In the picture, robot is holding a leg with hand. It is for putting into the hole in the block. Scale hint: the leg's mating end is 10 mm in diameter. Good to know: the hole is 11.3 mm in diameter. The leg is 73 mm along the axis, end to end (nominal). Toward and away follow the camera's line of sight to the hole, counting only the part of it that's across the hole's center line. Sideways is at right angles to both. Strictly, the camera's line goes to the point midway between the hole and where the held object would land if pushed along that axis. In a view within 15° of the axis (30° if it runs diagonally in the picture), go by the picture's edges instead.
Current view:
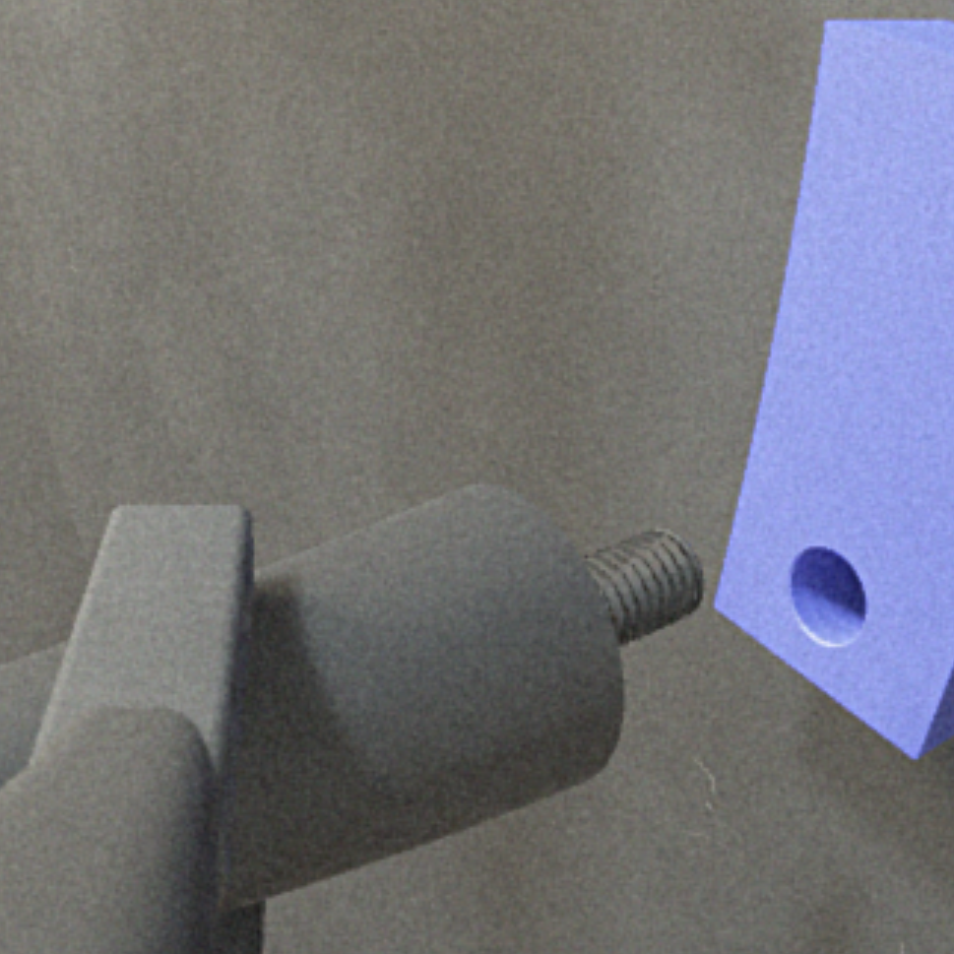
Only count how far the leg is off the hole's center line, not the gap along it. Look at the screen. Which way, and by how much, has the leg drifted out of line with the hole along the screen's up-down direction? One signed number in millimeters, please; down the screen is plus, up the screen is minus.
-9 mm
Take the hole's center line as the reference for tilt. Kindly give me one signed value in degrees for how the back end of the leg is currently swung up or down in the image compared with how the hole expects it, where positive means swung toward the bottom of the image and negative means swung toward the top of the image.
+2°
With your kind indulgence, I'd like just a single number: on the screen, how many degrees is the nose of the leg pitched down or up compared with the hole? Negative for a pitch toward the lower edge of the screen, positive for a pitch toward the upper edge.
+2°
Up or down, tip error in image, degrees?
Up 2°
